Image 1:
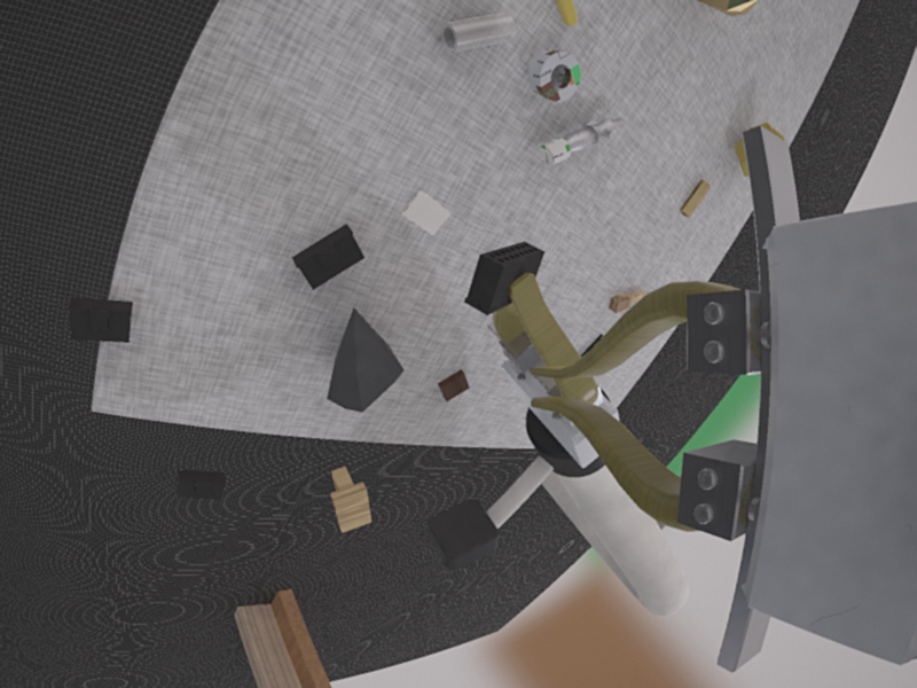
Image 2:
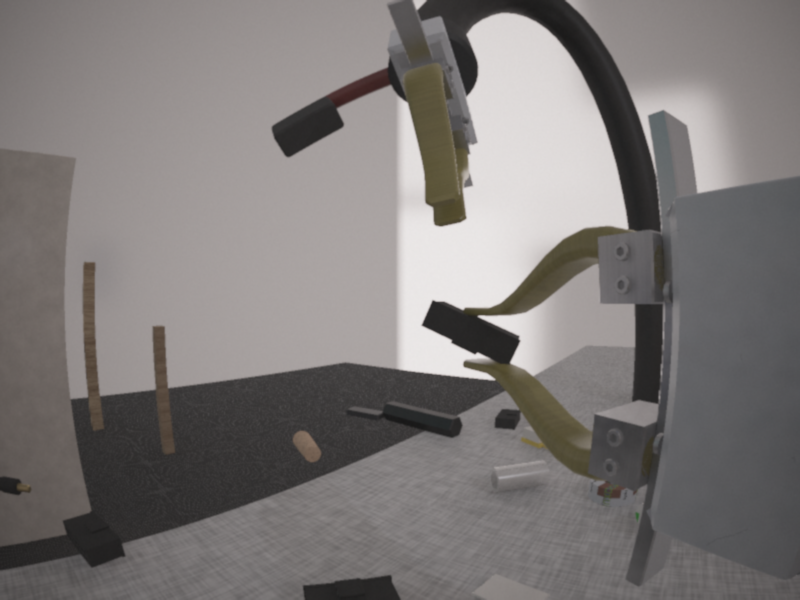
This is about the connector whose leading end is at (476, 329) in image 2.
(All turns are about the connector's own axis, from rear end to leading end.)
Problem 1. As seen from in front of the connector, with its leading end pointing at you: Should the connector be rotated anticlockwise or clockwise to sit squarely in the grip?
clockwise

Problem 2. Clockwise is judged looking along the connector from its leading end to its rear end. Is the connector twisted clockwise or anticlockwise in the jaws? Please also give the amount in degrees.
anticlockwise, 24°
